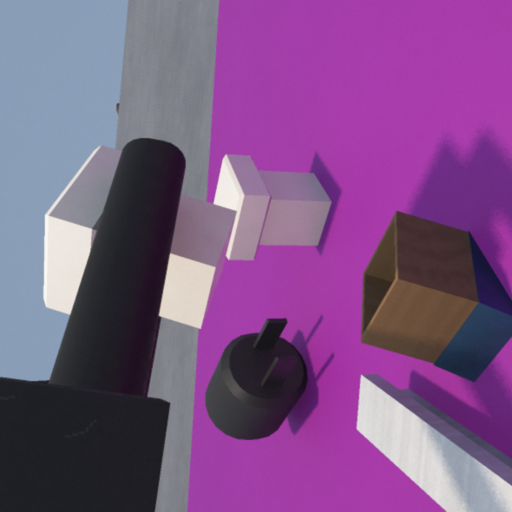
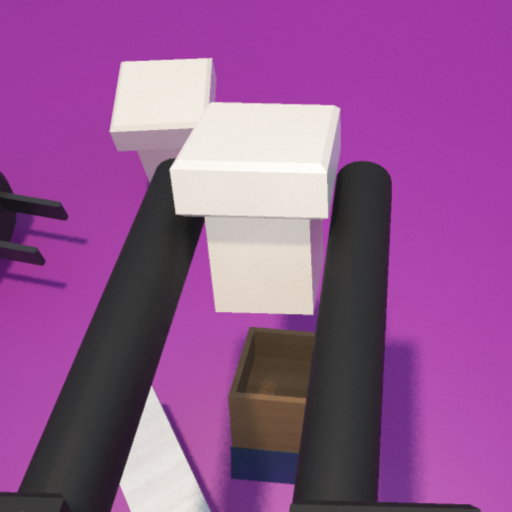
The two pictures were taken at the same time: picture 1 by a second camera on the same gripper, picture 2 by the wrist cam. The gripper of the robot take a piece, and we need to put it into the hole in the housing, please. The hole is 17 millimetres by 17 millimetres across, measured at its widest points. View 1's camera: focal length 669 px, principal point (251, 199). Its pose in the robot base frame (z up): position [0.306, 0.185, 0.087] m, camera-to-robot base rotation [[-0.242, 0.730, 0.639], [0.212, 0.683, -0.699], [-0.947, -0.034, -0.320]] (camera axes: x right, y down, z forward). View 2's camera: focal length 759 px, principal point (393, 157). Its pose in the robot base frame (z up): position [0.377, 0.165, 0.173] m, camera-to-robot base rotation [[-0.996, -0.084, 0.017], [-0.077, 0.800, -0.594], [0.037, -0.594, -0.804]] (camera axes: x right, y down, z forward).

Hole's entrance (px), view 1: (378, 276)
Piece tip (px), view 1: (219, 269)
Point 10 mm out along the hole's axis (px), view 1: (331, 262)
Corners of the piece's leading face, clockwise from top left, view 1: (237, 210), (222, 270), (200, 328), (215, 267)
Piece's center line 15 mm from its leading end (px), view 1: (143, 246)
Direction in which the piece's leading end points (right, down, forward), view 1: [0.96, 0.29, -0.04]
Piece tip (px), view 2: (272, 283)
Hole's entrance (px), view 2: (285, 363)
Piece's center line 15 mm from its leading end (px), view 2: (267, 211)
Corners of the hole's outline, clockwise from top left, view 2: (254, 331), (331, 338), (320, 399), (236, 392)
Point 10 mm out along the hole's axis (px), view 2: (285, 329)
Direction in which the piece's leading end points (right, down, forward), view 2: [-0.02, 0.88, 0.47]
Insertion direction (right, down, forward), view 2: [-0.06, 0.85, 0.53]
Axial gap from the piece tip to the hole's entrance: 3.2 cm
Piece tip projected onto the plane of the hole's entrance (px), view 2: (275, 403)
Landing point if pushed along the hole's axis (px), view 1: (378, 315)
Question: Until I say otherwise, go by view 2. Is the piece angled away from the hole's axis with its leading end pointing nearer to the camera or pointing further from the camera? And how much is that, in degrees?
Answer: 4° nearer
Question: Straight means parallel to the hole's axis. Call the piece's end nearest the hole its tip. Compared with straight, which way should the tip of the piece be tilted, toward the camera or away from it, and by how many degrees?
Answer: Away from the camera, 4°
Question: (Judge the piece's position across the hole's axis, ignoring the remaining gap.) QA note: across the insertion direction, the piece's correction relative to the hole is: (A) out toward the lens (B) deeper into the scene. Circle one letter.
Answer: B
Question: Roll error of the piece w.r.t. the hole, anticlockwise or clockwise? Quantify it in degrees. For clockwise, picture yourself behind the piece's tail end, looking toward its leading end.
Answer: 2° anticlockwise
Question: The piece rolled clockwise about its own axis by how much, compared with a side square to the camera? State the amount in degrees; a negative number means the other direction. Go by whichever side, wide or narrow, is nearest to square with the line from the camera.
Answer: 12
